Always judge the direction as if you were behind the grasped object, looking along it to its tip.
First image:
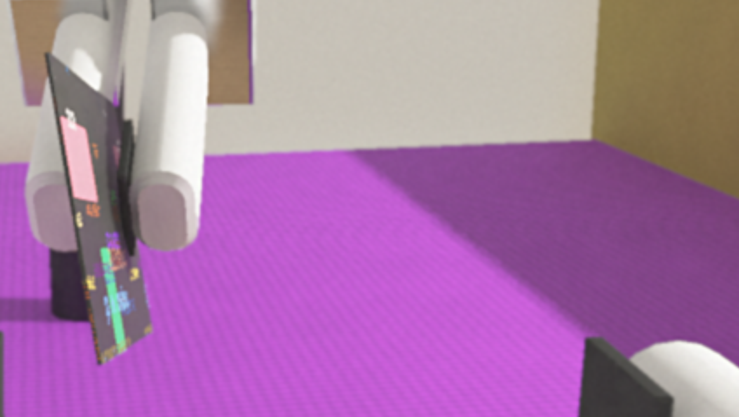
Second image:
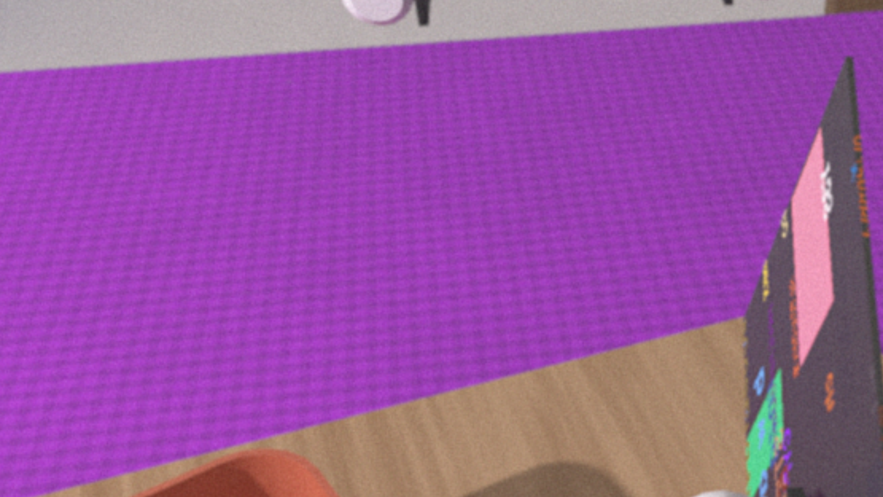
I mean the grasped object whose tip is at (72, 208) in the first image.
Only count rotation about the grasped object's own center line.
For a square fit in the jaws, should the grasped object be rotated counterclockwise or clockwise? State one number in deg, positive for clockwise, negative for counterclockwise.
-10
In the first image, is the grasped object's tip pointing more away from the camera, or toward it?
Toward
